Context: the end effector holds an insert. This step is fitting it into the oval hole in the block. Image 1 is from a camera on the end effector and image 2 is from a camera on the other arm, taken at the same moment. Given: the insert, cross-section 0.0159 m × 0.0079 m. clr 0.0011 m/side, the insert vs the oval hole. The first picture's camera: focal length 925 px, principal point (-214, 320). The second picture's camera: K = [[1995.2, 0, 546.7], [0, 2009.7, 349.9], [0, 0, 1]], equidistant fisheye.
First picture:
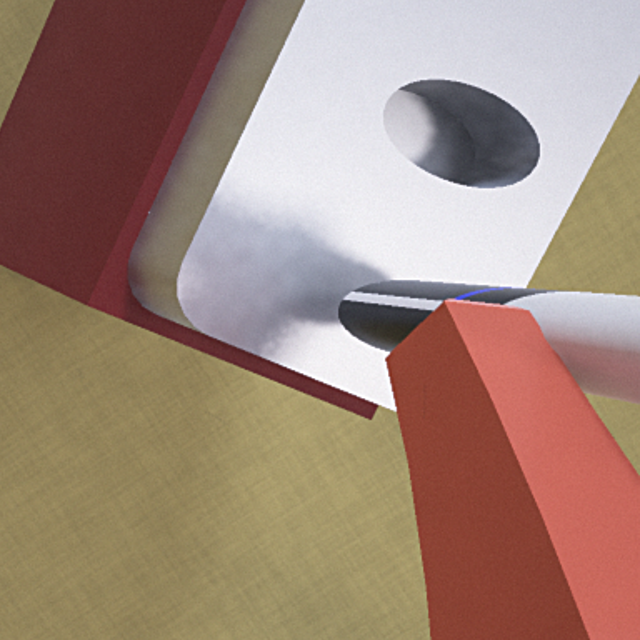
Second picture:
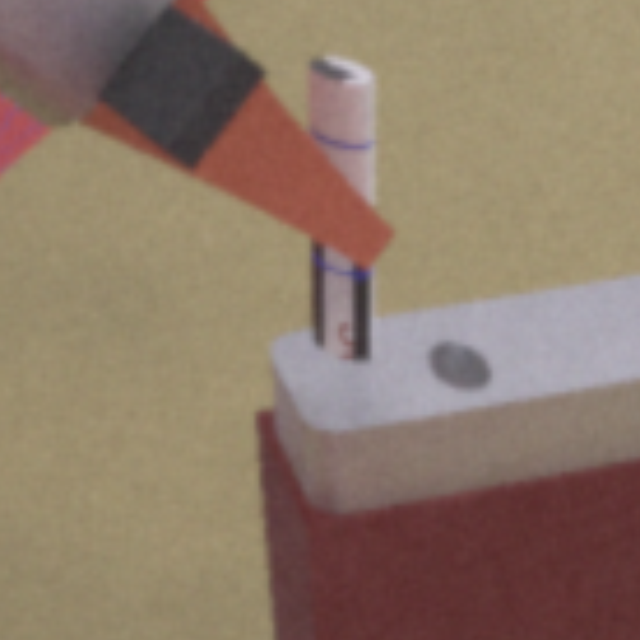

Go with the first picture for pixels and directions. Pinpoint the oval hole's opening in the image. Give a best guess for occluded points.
(461, 134)

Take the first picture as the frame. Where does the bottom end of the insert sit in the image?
(416, 318)

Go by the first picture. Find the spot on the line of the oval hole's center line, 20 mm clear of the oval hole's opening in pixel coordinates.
(622, 124)

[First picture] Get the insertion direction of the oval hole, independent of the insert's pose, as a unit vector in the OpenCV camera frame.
[0.02, -0.16, 0.99]

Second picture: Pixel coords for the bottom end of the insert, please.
(342, 344)

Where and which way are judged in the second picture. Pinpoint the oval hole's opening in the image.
(459, 366)

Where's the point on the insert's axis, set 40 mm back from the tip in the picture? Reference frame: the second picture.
(340, 118)

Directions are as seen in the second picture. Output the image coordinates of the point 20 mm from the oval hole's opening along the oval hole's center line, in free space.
(457, 262)

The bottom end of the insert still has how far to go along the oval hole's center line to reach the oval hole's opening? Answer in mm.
7.8 mm

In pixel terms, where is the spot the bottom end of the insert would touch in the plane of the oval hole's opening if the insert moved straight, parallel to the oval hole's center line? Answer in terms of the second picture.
(344, 384)

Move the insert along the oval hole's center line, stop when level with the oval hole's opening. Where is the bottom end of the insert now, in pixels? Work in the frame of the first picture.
(370, 307)

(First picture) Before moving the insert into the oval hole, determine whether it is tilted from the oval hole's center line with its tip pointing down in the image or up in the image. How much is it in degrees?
down, 3.8°

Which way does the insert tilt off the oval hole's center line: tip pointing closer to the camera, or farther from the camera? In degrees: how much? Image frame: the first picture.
farther, 2.4°

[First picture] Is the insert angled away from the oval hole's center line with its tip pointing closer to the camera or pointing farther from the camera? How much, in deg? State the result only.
farther, 2.4°

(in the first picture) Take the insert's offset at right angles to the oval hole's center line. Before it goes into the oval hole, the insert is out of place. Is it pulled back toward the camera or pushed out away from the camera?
Pulled back

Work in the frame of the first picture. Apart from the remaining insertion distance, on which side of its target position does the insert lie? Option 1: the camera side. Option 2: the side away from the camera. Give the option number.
1

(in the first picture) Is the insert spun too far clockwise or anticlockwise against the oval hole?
anticlockwise

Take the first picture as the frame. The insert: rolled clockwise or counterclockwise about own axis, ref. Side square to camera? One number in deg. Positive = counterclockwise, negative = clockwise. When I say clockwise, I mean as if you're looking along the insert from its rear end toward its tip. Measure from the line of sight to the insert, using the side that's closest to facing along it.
1.3
